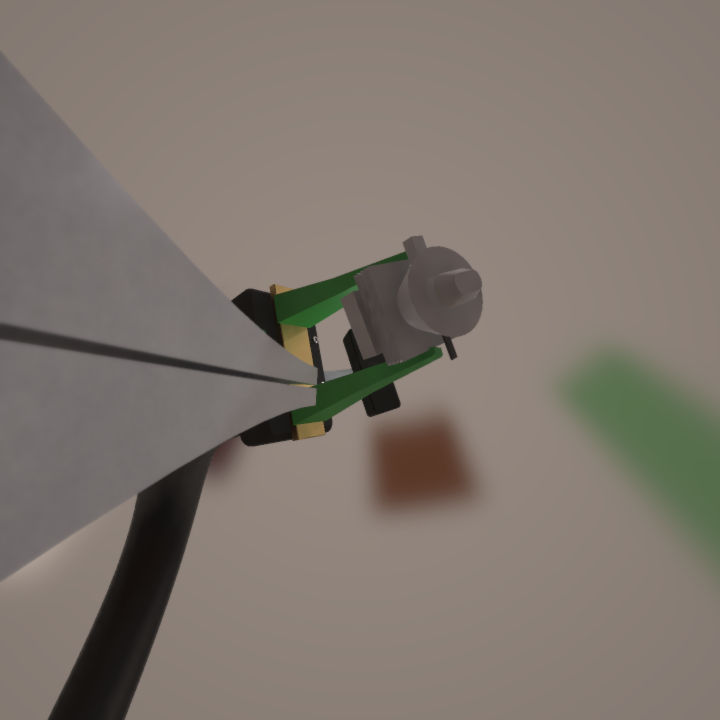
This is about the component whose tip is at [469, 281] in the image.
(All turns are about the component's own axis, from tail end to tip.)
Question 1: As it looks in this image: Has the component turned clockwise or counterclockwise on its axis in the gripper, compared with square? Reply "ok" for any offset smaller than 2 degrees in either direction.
Counterclockwise
